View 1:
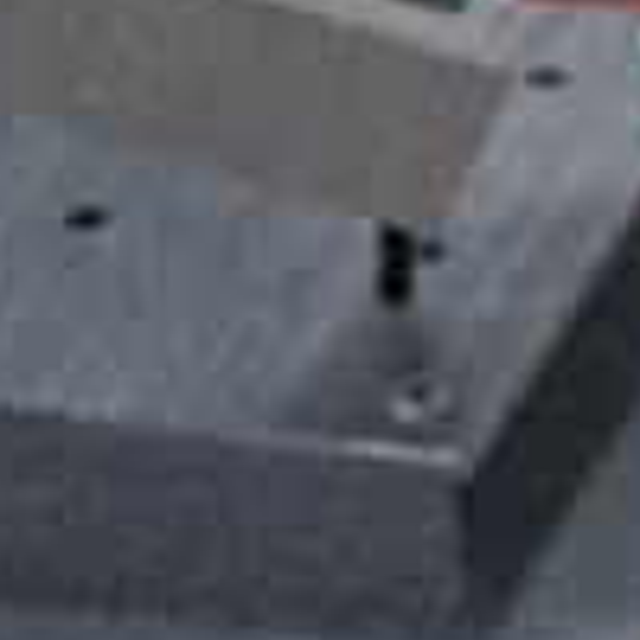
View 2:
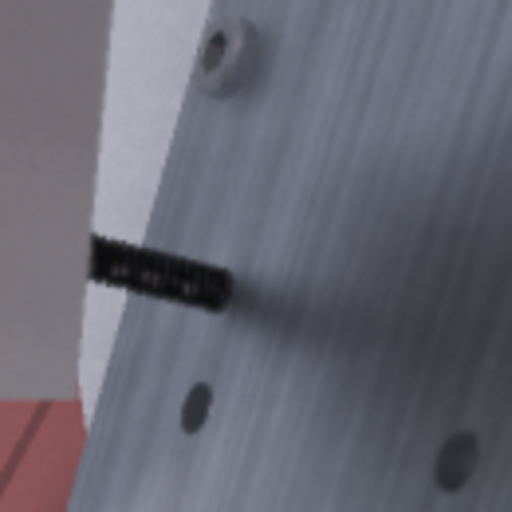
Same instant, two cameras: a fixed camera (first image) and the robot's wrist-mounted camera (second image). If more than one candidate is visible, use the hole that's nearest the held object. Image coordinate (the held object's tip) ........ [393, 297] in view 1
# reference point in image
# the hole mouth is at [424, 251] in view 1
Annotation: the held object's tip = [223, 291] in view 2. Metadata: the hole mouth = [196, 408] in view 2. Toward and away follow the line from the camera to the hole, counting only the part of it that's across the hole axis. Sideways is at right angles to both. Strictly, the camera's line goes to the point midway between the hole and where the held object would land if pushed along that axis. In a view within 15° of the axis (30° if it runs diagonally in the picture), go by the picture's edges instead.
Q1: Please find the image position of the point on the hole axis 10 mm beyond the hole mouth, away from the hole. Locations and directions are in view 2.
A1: [67, 366]
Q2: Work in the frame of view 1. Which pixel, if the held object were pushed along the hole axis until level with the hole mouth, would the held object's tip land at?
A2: [394, 301]
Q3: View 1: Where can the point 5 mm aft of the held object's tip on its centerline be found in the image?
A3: [395, 238]
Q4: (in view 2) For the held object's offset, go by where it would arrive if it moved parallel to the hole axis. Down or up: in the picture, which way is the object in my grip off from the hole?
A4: up
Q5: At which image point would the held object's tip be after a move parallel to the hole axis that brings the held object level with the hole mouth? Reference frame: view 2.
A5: [227, 293]
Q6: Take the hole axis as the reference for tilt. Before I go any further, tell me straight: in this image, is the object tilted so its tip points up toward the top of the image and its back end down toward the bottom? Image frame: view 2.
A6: Yes
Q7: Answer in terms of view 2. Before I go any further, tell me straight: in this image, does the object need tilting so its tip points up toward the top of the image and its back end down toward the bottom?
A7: No
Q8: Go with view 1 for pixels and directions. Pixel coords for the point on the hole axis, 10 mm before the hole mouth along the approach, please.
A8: [410, 136]
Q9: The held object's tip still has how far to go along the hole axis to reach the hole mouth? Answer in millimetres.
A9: 0.3 mm
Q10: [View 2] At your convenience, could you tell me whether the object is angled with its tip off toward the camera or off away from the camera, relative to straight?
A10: Toward
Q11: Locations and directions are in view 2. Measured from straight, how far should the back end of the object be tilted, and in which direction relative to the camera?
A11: 6°, toward the camera
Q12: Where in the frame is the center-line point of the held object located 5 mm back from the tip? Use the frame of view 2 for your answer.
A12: [154, 274]
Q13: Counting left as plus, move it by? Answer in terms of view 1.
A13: -2.7 mm
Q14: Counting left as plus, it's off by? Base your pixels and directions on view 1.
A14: 2.7 mm
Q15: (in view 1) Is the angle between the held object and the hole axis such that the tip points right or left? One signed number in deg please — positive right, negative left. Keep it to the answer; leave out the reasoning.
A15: -7
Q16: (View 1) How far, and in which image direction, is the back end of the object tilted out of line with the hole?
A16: 7° to the right
